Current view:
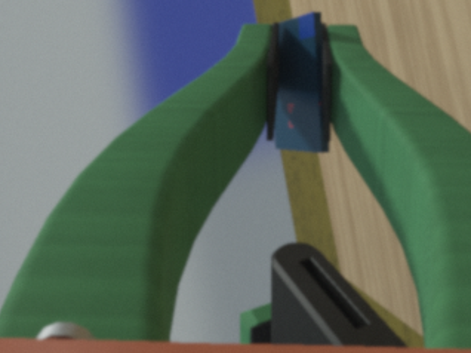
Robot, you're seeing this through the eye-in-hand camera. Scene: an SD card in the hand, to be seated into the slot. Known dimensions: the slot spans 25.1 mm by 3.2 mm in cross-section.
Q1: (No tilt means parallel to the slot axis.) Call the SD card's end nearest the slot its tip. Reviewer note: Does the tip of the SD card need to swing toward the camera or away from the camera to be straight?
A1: The tip needs to swing 22° away from the camera.
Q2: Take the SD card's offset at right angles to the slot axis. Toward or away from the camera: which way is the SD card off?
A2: Away from the camera
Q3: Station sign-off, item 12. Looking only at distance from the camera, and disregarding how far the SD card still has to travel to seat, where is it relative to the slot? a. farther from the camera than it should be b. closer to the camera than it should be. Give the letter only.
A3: a
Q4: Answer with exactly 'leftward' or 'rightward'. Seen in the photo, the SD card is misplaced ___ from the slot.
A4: leftward
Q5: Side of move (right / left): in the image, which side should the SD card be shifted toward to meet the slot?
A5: Right
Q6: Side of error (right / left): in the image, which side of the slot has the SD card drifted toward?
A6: Left
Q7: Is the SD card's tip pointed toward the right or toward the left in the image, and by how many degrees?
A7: Toward the right, 4°
